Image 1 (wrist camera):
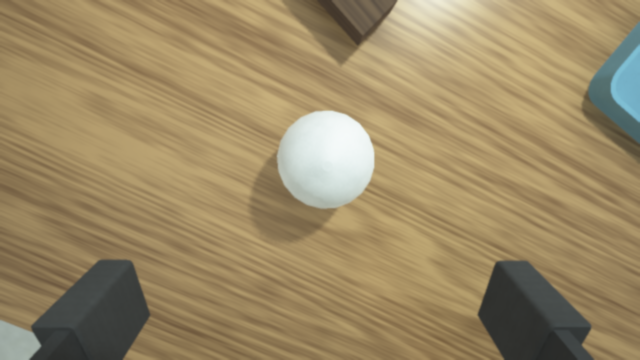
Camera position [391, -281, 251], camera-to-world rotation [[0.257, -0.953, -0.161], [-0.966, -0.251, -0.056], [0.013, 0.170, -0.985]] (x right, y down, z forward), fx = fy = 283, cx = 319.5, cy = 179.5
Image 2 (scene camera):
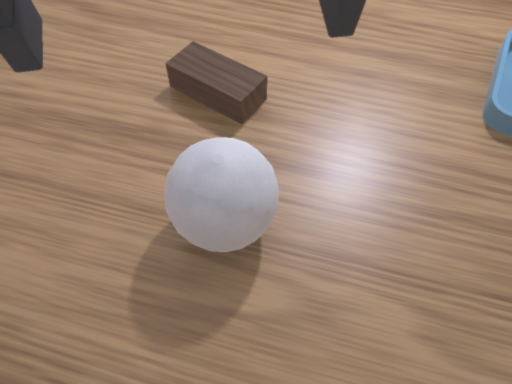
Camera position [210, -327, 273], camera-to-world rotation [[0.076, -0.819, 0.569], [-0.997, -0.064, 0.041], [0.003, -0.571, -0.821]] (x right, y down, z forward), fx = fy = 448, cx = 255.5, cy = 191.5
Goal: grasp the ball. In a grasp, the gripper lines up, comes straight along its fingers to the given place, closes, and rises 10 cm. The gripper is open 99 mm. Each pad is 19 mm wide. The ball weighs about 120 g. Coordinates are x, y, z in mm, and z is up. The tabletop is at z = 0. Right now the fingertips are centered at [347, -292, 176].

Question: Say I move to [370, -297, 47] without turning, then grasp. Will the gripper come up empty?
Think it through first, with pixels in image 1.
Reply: Open fingertips: [261, 163] and [398, 164]
Their height above the table: 47 mm
Way in: clear.
The fingers overlap it by 26 mm from their tips.
Width at the pads: 68 mm
Once gripped, the pads press on it about 15° from head-on.
Weight: about 120 g
Center of mass: [325, 160]
The pads can hold that.
Answer: No.

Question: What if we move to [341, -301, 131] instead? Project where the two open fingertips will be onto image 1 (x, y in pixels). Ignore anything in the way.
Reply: [219, 249] and [440, 250]

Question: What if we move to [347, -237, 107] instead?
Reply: [115, 191] and [308, 192]

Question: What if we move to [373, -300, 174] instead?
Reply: [186, 207] and [539, 208]

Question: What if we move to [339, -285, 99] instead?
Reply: [211, 222] and [388, 223]

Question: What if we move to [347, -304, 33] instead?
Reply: [267, 192] and [392, 193]

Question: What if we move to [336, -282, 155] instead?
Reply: [145, 278] and [415, 278]
